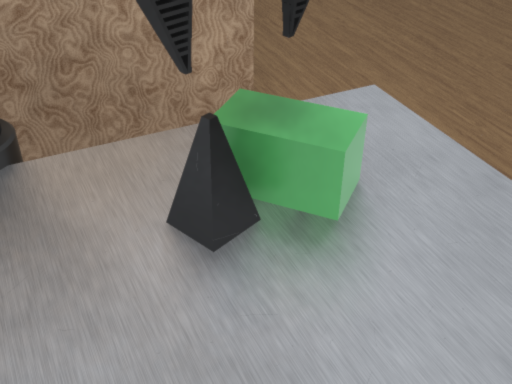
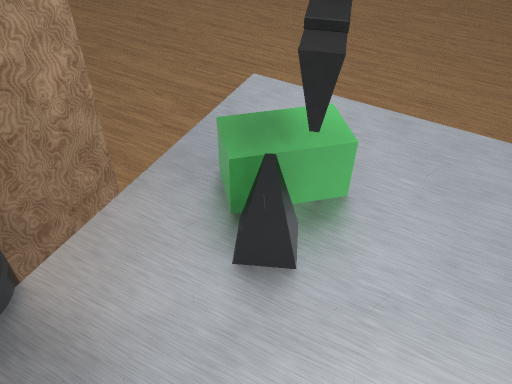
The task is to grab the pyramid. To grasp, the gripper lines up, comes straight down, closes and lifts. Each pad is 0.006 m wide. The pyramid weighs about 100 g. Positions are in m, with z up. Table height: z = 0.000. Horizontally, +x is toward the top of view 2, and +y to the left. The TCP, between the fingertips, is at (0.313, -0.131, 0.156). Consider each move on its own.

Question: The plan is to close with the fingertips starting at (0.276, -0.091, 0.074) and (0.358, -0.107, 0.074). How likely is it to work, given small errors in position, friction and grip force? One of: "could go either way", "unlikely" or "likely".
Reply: likely

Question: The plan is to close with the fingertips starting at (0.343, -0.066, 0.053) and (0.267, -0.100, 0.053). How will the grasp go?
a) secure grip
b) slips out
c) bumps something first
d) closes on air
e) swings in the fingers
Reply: c

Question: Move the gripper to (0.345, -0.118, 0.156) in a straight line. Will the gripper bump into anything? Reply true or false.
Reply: false

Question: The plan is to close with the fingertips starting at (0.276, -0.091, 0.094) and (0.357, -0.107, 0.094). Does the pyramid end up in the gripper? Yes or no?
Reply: Yes

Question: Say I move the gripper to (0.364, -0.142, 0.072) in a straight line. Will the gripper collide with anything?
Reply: No.

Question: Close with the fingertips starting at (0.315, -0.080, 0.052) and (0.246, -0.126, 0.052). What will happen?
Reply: A finger catches its edge, and pushes it aside.

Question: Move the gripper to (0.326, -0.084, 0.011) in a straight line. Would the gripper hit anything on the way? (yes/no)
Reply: yes

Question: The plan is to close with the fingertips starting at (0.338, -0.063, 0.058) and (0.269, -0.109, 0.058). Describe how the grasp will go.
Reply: A finger catches its edge, and pushes it aside.

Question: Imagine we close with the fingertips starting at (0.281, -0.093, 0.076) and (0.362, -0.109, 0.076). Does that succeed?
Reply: Yes

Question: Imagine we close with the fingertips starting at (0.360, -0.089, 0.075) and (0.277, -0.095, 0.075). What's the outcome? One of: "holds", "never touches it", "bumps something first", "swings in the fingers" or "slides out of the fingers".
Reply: holds

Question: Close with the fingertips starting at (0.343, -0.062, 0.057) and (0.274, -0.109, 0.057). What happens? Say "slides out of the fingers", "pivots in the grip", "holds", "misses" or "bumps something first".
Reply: slides out of the fingers

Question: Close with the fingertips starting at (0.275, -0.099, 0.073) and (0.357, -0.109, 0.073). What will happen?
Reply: It's held firmly, and lifts cleanly.

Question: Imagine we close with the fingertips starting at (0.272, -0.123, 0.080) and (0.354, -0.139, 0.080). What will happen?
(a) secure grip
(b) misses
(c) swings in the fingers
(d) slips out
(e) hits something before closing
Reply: b

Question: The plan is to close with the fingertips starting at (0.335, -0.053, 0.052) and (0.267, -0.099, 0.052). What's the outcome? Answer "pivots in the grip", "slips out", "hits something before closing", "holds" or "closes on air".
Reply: closes on air
